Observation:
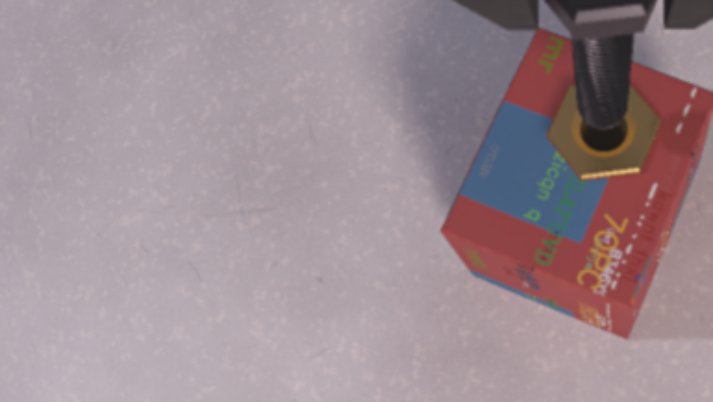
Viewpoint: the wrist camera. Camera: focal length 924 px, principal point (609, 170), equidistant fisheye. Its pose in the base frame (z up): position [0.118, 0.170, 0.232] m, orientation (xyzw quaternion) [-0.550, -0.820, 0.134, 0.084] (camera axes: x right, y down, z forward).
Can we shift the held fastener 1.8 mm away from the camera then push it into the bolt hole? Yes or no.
No. Swing the held fastener's back end 6 degrees away from the camera, pivoting on its leading end. Then make that move, and slide it straight in.
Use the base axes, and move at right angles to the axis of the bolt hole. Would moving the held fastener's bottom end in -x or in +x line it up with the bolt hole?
-x
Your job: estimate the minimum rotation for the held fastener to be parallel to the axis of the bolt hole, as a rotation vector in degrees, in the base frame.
[3, -5, 0]
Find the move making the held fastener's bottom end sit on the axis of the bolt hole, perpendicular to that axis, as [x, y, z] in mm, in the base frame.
[-1.6, -0.7, 0.0]
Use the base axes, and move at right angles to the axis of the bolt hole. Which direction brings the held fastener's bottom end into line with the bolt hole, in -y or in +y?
-y
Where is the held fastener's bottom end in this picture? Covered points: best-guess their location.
(602, 105)
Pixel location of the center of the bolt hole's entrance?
(603, 126)
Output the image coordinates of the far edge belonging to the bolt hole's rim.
(602, 103)
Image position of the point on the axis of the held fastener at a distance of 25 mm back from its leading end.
(602, 64)
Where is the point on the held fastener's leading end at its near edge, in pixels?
(603, 129)
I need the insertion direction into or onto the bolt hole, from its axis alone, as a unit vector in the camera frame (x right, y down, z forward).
[0.01, 0.31, 0.95]
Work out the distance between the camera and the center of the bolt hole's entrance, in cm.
19.6 cm
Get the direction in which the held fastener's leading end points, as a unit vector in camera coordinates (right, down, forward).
[-0.01, 0.21, 0.98]
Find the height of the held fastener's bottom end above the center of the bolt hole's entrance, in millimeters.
15.9
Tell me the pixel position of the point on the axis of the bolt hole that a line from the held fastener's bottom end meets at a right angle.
(602, 97)
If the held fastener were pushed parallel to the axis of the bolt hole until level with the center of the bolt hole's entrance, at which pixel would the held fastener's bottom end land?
(603, 134)
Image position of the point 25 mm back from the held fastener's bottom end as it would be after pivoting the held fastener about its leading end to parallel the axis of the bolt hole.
(600, 50)
